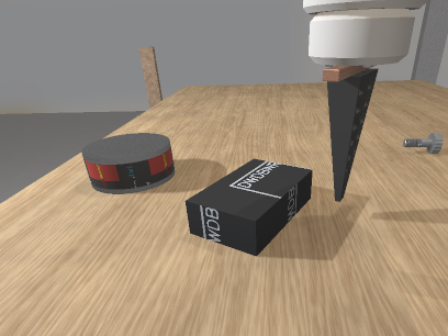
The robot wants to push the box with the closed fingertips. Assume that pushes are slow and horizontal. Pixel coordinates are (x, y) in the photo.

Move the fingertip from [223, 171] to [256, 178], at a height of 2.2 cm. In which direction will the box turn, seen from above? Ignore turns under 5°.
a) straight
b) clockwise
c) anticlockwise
b
